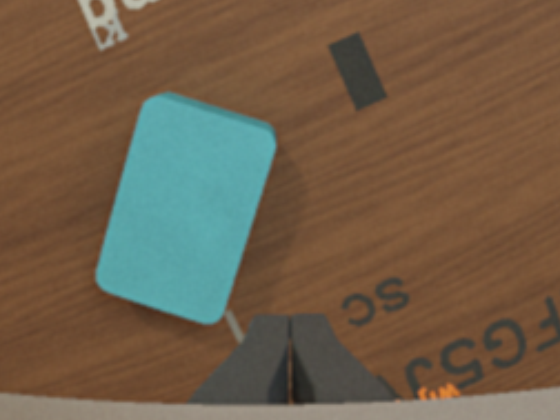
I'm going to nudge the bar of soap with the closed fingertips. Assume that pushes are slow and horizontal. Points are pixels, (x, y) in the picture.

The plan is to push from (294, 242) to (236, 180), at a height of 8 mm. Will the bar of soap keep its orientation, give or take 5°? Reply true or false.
false
